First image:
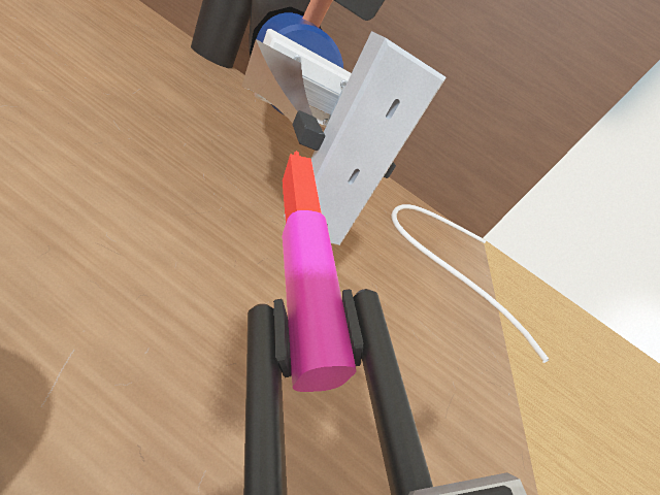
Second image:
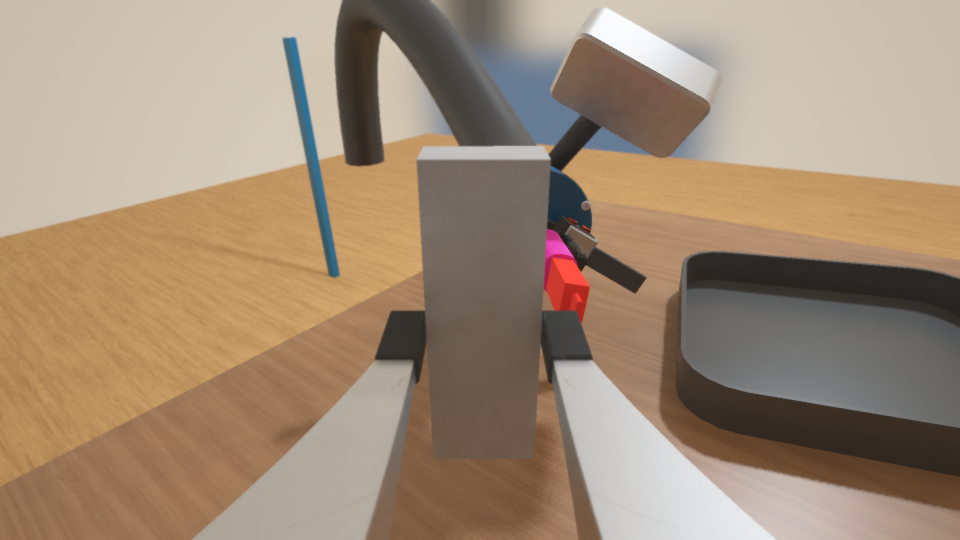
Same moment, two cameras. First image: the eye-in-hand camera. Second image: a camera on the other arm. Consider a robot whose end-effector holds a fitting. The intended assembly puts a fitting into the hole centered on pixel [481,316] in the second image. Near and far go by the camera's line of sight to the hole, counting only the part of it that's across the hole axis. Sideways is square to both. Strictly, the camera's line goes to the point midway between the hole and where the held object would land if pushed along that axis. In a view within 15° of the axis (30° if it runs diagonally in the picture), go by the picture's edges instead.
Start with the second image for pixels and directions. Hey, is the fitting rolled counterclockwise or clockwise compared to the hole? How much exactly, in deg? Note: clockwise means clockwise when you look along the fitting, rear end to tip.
Counterclockwise, 9°
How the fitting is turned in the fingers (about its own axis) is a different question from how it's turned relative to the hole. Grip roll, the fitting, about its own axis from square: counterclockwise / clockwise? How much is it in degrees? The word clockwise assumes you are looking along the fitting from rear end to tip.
Clockwise, 22°
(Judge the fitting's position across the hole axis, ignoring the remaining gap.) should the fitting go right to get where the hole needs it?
no
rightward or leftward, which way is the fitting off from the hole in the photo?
rightward
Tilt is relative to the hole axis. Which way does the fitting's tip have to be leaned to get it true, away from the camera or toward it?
Away
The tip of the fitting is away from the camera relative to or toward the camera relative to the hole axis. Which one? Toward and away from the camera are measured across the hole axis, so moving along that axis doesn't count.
Away
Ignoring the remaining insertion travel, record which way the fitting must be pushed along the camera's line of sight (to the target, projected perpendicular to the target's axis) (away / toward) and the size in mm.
Toward, 5.4 mm
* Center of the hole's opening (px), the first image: (353, 176)
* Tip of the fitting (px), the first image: (294, 158)
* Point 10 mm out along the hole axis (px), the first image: (360, 188)
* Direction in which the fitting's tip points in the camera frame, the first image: [-0.15, -0.76, 0.64]
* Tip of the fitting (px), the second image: (578, 311)
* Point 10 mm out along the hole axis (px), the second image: (481, 299)
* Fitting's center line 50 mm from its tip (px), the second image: (554, 265)
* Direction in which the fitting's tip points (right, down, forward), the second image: [-0.01, 0.28, -0.96]
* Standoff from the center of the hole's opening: 3.1 mm
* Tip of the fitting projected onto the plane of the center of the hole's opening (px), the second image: (579, 317)
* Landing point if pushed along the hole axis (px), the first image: (293, 154)
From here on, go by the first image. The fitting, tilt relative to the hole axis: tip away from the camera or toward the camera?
Toward
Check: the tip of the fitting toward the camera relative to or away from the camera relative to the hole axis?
Toward
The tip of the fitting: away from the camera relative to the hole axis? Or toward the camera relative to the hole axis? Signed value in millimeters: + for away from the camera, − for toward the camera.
-20.8
